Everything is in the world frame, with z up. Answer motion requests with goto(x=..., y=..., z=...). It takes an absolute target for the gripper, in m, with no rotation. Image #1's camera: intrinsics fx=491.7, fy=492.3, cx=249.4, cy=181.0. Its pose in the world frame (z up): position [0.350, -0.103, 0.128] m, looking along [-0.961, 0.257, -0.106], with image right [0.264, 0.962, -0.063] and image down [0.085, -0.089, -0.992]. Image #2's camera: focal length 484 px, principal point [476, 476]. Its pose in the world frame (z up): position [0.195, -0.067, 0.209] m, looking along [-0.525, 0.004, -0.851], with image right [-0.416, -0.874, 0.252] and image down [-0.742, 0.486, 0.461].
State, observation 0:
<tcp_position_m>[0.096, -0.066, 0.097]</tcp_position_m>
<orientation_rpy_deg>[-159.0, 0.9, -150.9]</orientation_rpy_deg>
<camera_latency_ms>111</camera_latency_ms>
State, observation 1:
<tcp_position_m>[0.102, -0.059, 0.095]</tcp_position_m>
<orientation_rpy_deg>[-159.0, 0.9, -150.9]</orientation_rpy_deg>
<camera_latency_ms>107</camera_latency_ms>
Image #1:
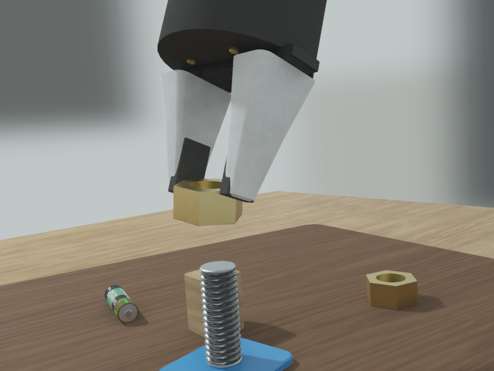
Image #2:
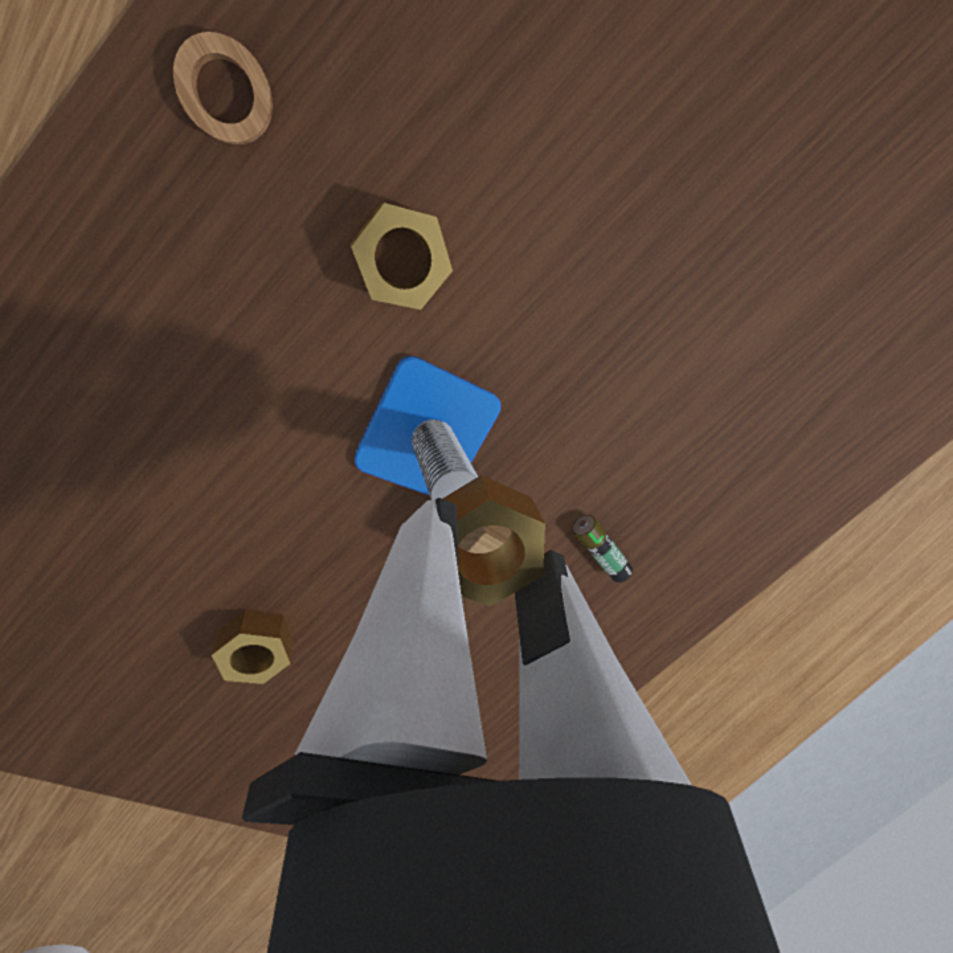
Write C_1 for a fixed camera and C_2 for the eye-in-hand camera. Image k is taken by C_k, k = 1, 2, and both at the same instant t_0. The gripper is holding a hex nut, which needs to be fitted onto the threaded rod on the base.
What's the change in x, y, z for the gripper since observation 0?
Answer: [0.006, 0.007, -0.002]
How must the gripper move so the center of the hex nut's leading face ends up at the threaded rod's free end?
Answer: goto(x=0.100, y=-0.056, z=0.068)
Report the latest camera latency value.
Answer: 107 ms
